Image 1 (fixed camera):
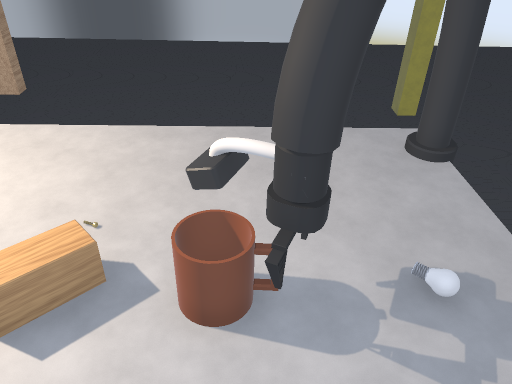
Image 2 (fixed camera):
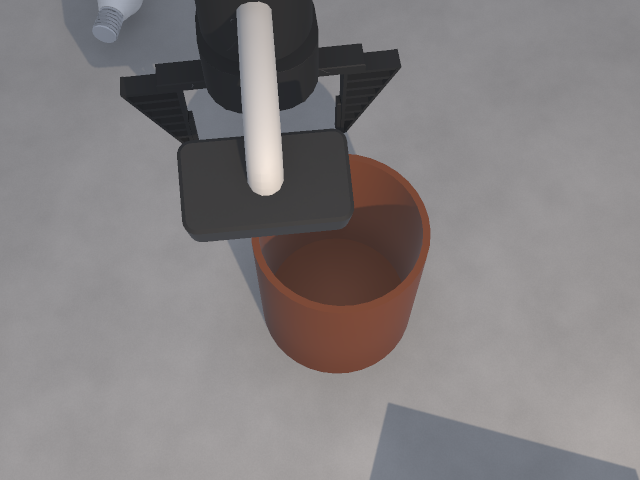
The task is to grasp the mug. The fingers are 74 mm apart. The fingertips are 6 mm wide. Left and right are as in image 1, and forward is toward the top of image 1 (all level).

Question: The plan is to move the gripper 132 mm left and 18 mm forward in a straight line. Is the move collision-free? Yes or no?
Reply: No
